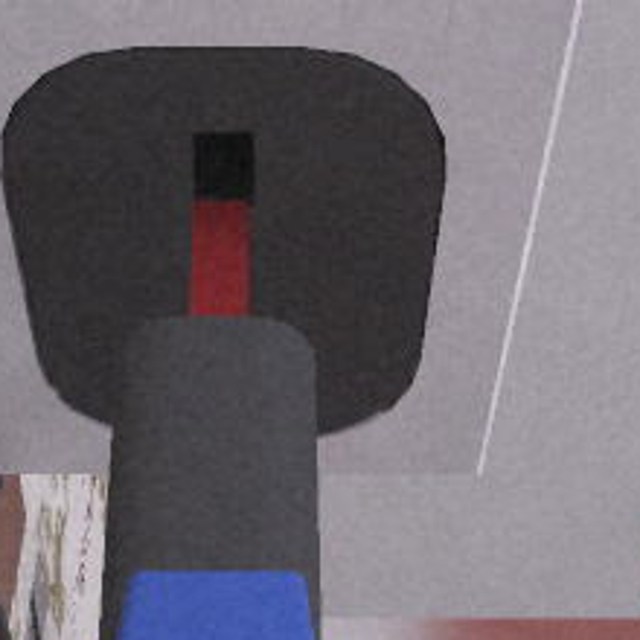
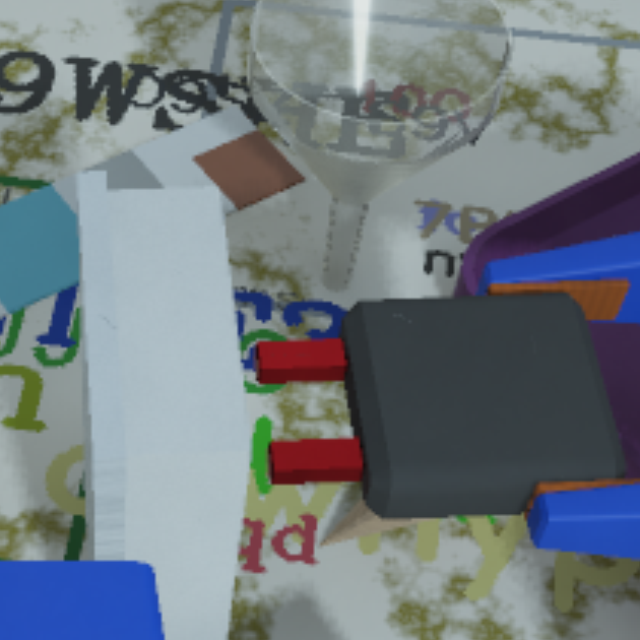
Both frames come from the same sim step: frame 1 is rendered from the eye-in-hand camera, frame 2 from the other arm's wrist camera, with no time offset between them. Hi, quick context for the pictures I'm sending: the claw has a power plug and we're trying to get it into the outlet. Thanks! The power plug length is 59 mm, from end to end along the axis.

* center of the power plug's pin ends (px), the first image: (225, 331)
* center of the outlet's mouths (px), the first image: (226, 275)
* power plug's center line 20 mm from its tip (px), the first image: (221, 529)
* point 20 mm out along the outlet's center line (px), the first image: (222, 462)
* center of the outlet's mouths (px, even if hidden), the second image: (225, 413)
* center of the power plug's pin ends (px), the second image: (262, 412)
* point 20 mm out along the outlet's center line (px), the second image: (340, 408)
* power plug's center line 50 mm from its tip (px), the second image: (549, 400)
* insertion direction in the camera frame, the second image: [-1.00, 0.04, -0.03]
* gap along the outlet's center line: 6.4 mm
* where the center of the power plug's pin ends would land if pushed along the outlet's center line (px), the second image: (225, 413)
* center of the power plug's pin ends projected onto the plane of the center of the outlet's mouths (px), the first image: (226, 275)

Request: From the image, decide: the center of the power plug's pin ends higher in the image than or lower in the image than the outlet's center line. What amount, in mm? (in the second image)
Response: 0.0 mm

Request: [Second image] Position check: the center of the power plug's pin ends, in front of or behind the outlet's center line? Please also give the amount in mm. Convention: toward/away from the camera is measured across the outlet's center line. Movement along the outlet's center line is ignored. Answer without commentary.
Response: 0.0 mm
